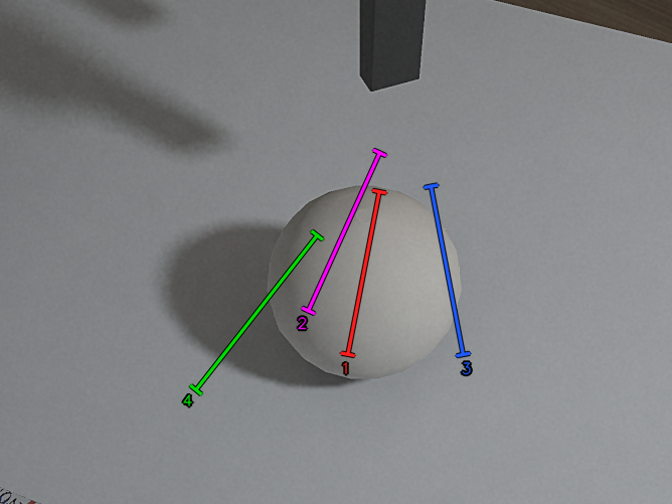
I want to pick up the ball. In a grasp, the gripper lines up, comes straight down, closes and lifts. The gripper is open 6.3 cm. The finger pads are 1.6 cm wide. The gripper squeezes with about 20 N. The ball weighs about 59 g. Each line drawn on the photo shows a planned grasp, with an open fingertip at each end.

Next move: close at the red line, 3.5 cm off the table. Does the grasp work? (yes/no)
yes
